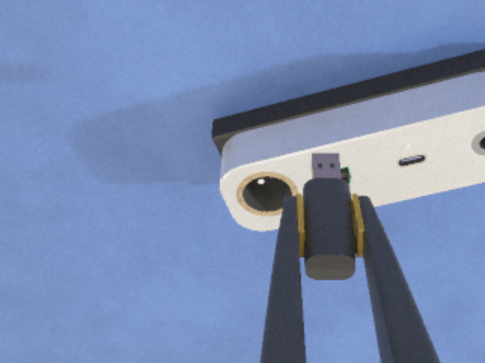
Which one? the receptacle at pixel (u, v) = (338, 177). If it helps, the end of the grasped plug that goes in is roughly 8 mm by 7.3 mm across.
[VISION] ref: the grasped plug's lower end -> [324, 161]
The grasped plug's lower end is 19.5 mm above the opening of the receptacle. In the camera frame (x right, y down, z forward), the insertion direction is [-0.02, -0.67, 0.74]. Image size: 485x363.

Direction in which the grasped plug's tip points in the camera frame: [0.01, -0.67, 0.74]
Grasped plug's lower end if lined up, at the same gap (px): [342, 219]
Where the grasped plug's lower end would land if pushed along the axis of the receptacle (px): [321, 120]
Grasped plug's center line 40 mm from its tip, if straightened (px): [334, 267]

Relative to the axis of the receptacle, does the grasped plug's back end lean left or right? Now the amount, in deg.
Left, 1°

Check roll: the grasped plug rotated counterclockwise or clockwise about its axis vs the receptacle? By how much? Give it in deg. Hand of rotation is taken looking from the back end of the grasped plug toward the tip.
Clockwise, 18°

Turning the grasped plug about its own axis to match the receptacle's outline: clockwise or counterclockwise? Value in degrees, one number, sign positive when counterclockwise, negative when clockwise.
+18

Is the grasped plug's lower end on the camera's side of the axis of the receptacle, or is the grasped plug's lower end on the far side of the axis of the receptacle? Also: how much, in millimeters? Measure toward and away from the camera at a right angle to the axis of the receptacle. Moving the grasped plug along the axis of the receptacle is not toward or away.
Camera's side, 25.3 mm

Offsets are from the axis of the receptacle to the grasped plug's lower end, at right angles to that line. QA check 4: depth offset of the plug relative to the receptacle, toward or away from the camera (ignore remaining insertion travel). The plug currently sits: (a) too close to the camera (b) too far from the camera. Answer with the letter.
a
